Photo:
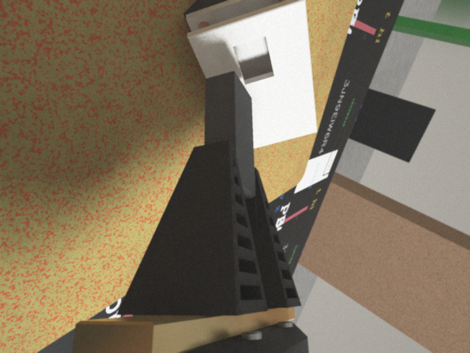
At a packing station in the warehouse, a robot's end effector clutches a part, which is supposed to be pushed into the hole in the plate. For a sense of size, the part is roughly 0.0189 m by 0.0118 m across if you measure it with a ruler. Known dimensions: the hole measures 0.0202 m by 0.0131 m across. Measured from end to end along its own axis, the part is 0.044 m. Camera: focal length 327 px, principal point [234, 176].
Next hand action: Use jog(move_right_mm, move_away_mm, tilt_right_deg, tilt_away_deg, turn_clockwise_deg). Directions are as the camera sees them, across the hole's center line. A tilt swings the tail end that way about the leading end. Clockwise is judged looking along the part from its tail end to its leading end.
jog(11.7, -0.9, 8, -11, 8)

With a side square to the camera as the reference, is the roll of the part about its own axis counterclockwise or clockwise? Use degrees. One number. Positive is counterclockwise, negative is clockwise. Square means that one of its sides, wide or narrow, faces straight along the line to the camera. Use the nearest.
22.7
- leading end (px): [229, 86]
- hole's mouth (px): [254, 62]
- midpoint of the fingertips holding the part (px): [228, 159]
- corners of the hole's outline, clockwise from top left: [232, 46], [265, 36], [274, 76], [245, 84]
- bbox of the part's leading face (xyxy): [209, 71, 248, 99]
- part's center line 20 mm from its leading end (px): [230, 131]
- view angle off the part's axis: 54.6°
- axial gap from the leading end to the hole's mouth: 10 mm
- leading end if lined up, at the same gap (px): [258, 78]
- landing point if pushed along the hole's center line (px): [227, 70]
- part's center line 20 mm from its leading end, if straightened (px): [235, 124]
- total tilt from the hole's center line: 13.8°
